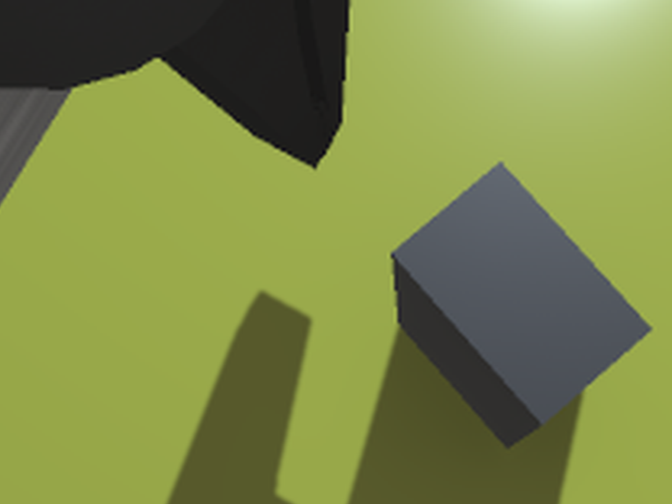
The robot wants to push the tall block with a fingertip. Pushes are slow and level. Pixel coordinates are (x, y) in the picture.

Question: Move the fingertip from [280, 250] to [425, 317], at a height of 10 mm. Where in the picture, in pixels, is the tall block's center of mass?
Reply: [504, 326]

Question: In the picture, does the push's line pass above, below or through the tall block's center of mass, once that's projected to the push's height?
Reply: Through it

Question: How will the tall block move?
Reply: It slides along with almost no turn.
